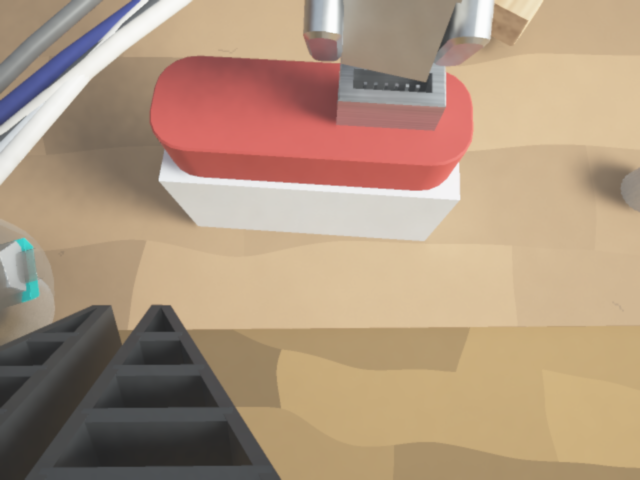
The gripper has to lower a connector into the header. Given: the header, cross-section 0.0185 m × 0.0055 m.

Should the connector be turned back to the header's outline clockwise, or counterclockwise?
counterclockwise
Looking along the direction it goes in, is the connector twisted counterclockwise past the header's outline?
No.
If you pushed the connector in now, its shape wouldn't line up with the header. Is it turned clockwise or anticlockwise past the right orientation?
It's turned clockwise past it.
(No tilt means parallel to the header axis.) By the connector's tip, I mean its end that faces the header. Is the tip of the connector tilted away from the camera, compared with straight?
Yes
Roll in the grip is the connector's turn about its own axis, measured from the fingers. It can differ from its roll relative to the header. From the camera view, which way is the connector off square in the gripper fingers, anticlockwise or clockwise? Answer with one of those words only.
clockwise
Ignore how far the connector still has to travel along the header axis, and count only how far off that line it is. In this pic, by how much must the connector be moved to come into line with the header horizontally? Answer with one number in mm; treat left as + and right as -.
-2 mm
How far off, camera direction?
4 mm too close to the camera.
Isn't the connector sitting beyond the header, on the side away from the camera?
No
